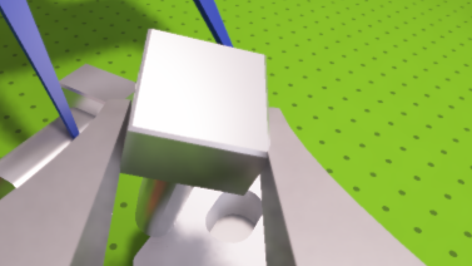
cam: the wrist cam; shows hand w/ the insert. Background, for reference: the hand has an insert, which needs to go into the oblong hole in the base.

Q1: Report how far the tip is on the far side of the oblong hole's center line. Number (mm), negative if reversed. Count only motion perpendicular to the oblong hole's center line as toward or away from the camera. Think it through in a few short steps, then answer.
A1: Tip at (157,204), oblong hole at (234,213)
Gap along the axis ≈ 5.1 mm
Pushed straight in, it lands at (156,214)
Its miss has a component of 7.1 px to the near side
Scale that way ≈ 2.13 px/mm
Offset = 7.1 / 2.13 = 3.3 mm
=> -3.3
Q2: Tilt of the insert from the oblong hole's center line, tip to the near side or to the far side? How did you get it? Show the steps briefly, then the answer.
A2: If it were straight, the insert would be seen about 41° from end-on
It's seen about 26° from end-on
Its tail end leans 41 - 26 = 15° to the near side, so its tip points to the far side
=> far side
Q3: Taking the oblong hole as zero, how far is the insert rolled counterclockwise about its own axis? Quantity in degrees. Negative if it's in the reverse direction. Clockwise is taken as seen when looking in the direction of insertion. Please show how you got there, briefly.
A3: Across its tip, its midline runs from (137,201) to (176,208)
Matched to the oblong hole, that would run from (141,192) to (173,216)
So it's rolled about 28° counterclockwise
=> 28
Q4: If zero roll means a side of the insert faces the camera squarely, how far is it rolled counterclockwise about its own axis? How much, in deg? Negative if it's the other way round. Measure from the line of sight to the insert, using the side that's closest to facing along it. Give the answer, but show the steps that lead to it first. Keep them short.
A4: Across its tip, its midline runs from (137,201) to (176,208)
Square to the camera, that would run from (138,196) to (175,212)
So it's rolled about 14° counterclockwise
=> 14
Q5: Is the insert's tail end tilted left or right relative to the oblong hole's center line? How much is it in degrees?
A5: right, 12 degrees
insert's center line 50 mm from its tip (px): (188,129)
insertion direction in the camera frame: [-0.05, 0.83, 0.56]
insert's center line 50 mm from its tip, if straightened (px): (157,92)
